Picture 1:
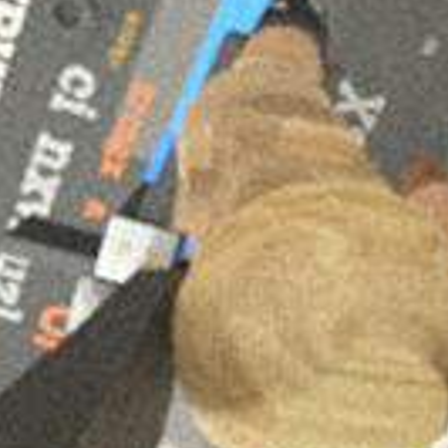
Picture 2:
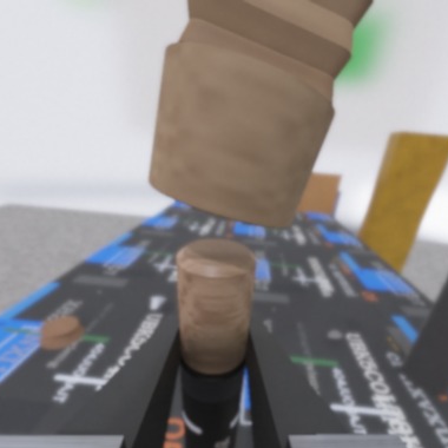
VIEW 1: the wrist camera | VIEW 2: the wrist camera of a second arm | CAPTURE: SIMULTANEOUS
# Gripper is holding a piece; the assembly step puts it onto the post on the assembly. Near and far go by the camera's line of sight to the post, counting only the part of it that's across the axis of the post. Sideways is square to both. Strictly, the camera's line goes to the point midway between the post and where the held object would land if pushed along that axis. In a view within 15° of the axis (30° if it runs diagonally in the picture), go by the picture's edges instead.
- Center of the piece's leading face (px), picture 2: (222, 201)
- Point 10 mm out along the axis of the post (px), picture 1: (263, 119)
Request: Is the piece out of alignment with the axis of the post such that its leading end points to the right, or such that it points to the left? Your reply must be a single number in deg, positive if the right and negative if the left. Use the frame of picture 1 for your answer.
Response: -13
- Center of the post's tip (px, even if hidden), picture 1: (267, 105)
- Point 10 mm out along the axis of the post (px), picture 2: (218, 214)
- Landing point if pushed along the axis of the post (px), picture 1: (266, 120)
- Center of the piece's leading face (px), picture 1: (260, 141)
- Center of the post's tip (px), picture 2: (217, 250)
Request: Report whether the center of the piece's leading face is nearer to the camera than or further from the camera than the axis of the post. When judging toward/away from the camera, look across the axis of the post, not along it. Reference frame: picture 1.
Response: Further
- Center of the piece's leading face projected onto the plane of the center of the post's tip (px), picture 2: (220, 256)
